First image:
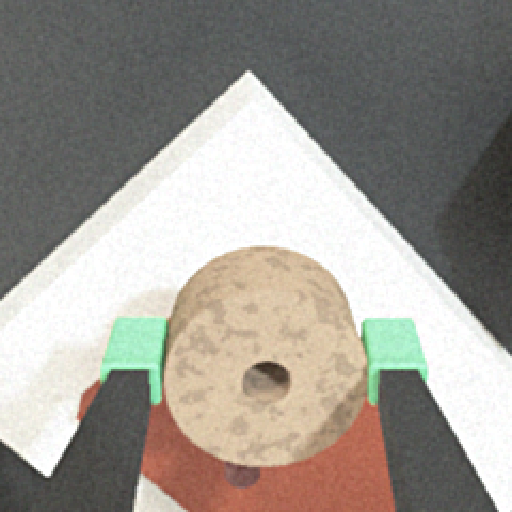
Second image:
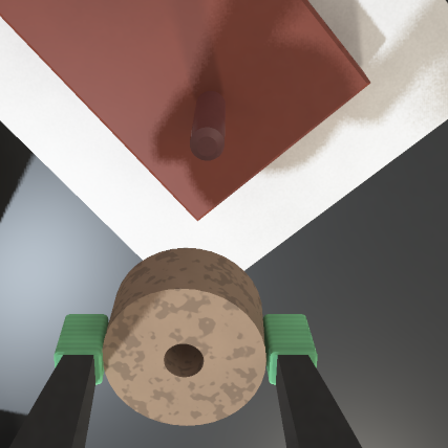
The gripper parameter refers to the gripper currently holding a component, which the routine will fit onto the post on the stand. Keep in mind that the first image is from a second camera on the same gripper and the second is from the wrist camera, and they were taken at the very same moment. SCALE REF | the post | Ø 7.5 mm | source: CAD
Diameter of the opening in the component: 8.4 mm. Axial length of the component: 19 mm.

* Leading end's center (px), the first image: (261, 328)
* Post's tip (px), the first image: (242, 478)
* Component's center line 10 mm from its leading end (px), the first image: (264, 355)
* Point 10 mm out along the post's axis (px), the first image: (244, 508)
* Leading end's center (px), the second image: (188, 313)
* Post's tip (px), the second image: (206, 146)
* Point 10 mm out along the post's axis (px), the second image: (205, 162)
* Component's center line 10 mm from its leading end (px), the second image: (185, 337)
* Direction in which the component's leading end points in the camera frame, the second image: [0.05, -0.47, 0.88]
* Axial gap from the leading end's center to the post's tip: 6 mm
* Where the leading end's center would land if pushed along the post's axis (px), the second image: (189, 299)
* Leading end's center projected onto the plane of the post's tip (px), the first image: (259, 313)
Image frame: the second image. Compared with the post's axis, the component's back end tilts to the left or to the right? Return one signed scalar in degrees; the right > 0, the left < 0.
0
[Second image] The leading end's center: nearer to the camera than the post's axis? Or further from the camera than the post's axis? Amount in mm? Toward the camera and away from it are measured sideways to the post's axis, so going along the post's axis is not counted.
38 mm further
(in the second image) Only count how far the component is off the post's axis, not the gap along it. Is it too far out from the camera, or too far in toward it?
Too far out from the camera, 38 mm.
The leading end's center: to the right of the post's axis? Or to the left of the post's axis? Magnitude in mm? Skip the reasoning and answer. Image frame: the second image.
0 mm
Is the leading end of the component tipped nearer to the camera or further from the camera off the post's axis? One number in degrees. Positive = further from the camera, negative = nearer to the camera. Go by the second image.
1
